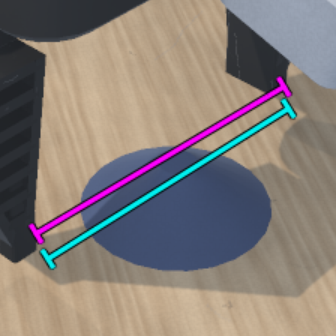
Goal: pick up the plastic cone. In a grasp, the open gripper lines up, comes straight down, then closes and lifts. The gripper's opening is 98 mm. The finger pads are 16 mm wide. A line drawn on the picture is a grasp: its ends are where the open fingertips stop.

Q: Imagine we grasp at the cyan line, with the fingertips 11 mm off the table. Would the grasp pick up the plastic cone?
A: No.
